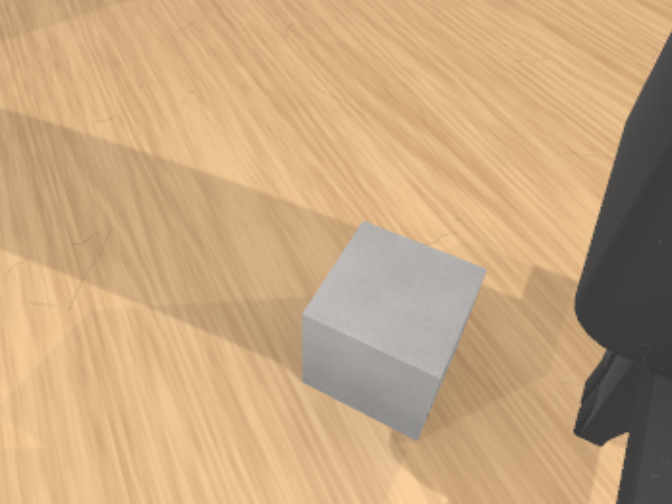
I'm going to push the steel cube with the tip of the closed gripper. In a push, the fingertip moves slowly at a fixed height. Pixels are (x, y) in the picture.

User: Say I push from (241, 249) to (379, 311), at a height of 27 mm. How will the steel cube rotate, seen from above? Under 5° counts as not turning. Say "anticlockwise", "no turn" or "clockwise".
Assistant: no turn
